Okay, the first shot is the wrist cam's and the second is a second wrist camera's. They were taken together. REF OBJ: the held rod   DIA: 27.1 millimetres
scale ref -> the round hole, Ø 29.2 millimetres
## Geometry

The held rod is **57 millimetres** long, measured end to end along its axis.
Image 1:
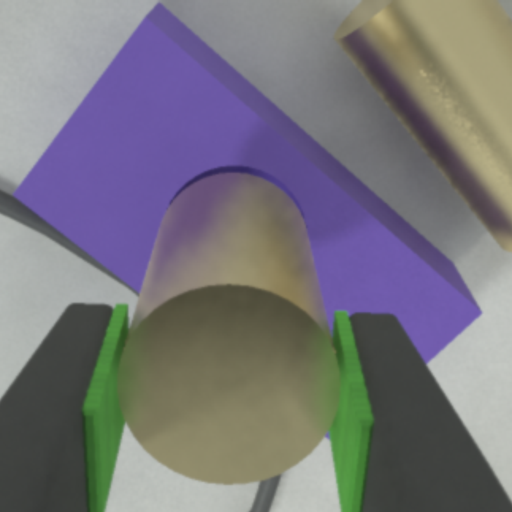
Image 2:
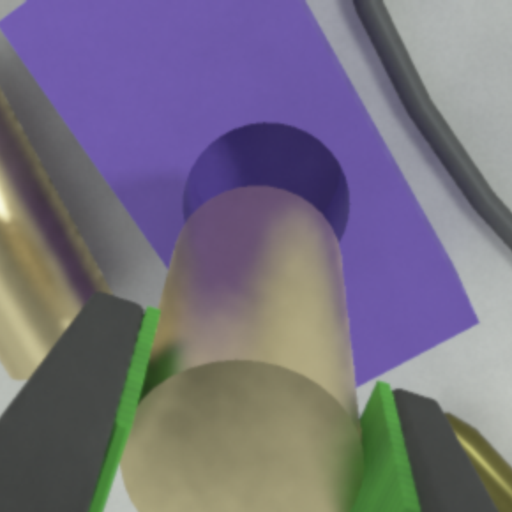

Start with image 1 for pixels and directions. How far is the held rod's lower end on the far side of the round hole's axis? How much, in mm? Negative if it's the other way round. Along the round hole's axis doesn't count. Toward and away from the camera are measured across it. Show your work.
Image 1: tip at (232, 248), round hole at (233, 237)
Image 2: tip at (256, 268), round hole at (265, 207)
Let g be the gap along the axis, d the offset away from image 1's camera, and s the offset to the right in image 1
s ≈ -0.2 mm
In image 1 it looks 1.9 mm out along the axis: 0.32 g + 0.95 d = 1.9
In image 2 it looks 9.6 mm out along the axis: 0.29 g - 0.91 d - 0.3 s = 9.6
Solving: g = 19.0 mm, d = -4.4 mm
Final answer: -4.4

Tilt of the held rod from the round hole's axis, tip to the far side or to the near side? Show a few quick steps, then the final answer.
Tip at (232, 248)
50 mm back along its center line: (228, 364)
If it were straight, that would be at (227, 377)
The difference has a component of 13.0 px to the near side
At about 6.88 px/mm, that's 13.0 / 6.88 = 1.9 mm
Its rear end leans asin(1.9 / 50) = 2° that way, so its tip points to the far side
Final answer: far side
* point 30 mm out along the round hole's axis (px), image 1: (231, 295)
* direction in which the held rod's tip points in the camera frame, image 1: [0.06, -0.43, 0.90]
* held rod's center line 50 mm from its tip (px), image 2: (243, 433)
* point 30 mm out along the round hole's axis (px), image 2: (264, 267)
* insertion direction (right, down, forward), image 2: [0.06, -0.49, 0.87]
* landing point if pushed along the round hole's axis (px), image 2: (258, 230)
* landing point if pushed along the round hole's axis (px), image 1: (233, 216)
